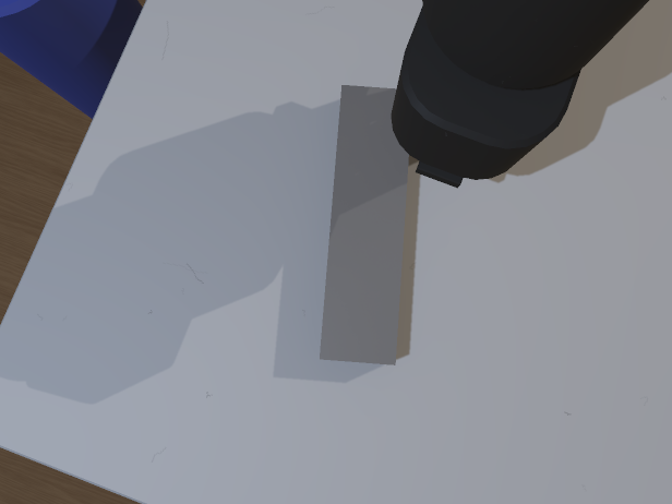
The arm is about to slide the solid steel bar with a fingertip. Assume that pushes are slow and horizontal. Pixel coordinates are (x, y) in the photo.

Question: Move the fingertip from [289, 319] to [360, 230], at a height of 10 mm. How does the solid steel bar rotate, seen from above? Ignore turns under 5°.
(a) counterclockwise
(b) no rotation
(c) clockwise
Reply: a
